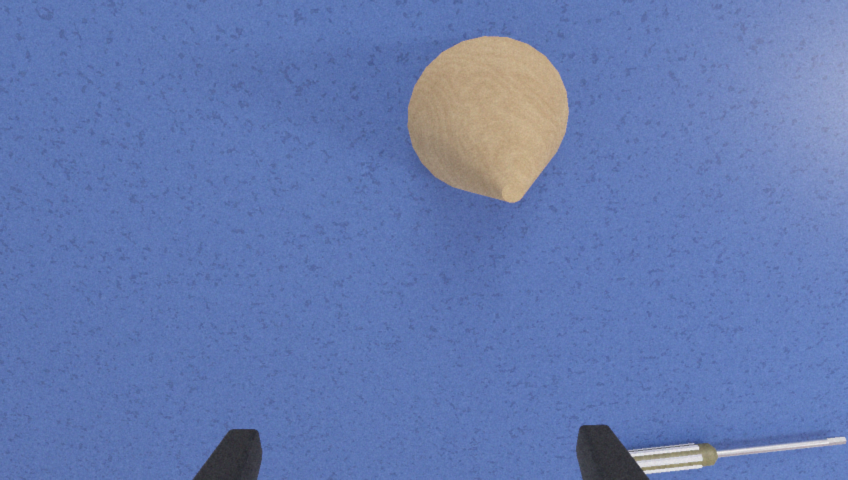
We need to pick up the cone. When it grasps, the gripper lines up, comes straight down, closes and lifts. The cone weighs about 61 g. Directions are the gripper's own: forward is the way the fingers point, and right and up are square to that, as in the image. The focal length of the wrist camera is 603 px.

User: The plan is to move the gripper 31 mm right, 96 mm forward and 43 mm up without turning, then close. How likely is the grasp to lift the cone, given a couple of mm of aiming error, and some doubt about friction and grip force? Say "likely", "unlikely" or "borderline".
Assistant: unlikely

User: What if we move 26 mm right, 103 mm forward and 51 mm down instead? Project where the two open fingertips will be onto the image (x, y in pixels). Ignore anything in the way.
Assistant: (393, 337) and (566, 335)

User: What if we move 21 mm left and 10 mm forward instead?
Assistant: (184, 412) and (484, 408)

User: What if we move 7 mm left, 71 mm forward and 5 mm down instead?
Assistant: (290, 288) and (507, 286)
